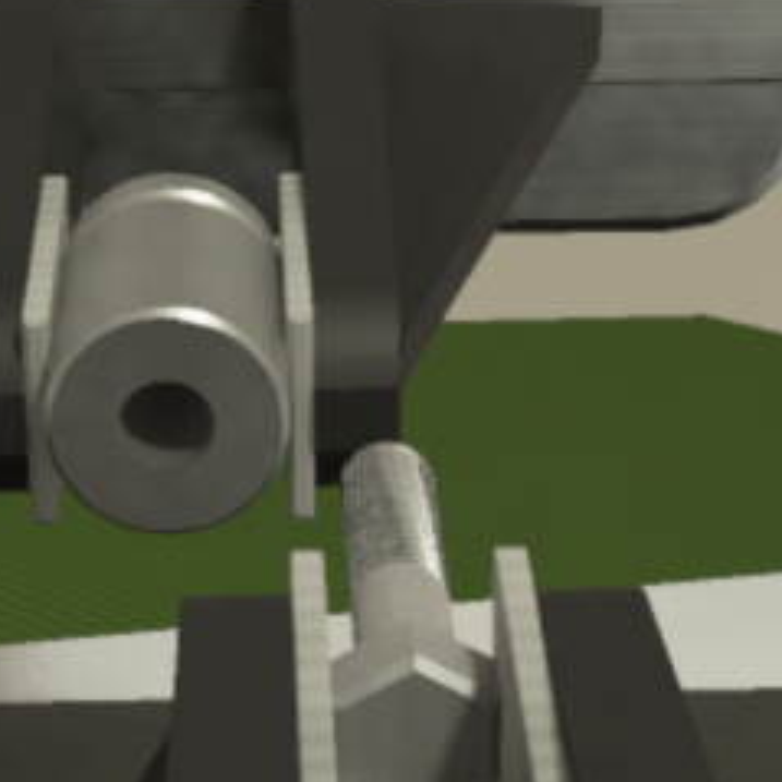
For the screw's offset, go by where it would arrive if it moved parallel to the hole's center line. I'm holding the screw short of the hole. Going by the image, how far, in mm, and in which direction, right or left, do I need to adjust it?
11.7 mm, left
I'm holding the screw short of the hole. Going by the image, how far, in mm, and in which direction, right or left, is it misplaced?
11.7 mm, right
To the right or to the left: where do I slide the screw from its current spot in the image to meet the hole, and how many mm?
To the left, 11.7 mm
